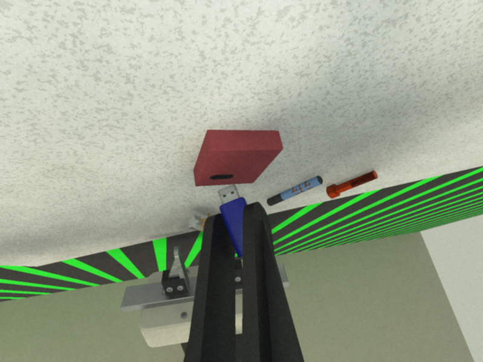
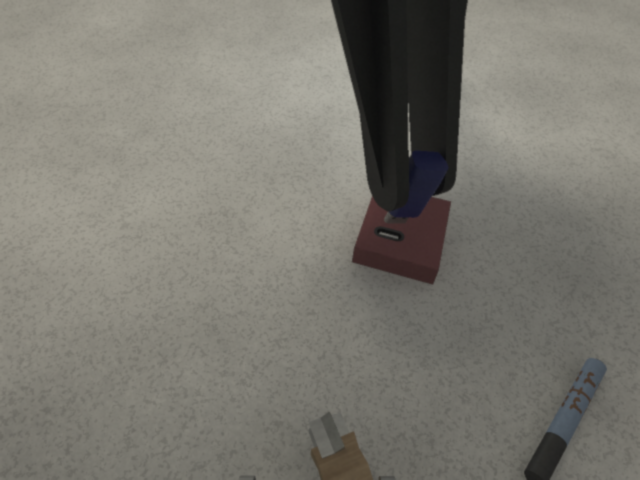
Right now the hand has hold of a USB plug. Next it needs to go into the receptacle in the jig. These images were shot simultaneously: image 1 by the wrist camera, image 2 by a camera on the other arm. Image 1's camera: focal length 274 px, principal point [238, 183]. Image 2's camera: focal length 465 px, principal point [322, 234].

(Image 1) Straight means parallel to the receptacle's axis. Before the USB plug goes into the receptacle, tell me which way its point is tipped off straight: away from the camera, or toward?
Toward
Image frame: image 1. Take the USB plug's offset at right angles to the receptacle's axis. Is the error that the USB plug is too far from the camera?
No
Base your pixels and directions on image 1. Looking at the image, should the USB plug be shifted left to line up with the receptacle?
Yes
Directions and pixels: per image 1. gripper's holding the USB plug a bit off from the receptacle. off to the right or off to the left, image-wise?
to the right
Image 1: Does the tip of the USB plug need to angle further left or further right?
Further right
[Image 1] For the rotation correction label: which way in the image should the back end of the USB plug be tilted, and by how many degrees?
Left, 11°
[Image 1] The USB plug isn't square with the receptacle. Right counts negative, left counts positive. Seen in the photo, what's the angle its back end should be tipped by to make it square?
11°
